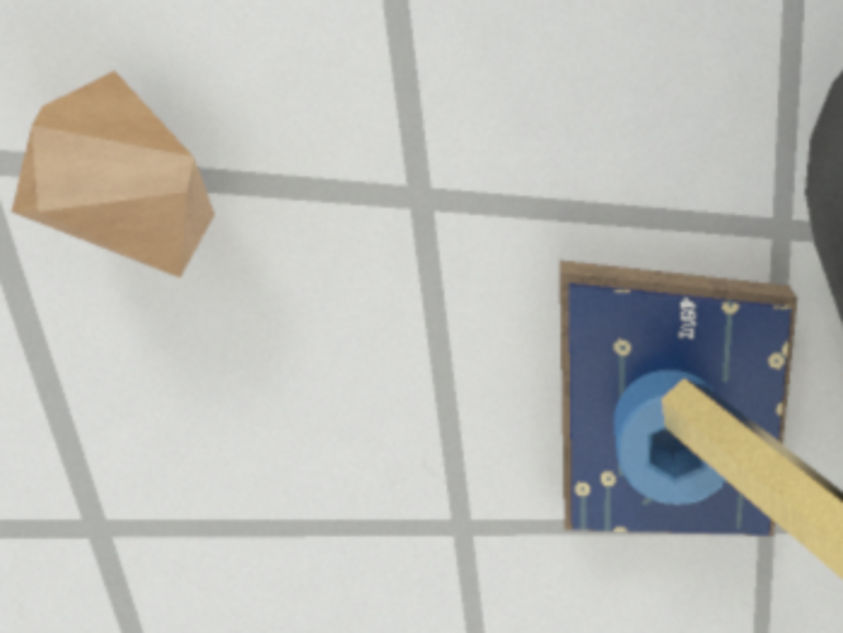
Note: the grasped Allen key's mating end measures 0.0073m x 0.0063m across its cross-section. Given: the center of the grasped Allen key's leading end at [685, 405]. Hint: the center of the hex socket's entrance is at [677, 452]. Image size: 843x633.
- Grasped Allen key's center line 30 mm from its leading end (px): [814, 511]
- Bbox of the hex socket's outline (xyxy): [650, 424, 705, 478]
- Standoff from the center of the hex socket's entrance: 0.29 cm
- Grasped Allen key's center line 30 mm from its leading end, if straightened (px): [711, 509]
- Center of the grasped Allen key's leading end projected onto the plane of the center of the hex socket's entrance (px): [683, 397]
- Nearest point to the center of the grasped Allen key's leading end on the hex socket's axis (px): [679, 461]
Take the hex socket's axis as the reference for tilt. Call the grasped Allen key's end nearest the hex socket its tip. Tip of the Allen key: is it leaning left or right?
Left.
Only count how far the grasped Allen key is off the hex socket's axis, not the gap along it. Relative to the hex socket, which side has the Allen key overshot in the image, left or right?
Right
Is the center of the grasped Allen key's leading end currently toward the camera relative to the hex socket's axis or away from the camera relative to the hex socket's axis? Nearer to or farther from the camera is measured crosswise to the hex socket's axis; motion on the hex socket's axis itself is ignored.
Toward
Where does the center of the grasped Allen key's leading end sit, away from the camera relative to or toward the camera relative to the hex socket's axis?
Toward
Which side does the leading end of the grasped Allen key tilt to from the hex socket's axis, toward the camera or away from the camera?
Toward
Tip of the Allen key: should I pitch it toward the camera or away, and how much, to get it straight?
Away, 7°
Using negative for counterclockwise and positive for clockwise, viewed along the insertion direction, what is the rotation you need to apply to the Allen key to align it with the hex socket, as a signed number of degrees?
+9°
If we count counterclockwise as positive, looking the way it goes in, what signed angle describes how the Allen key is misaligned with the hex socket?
9°
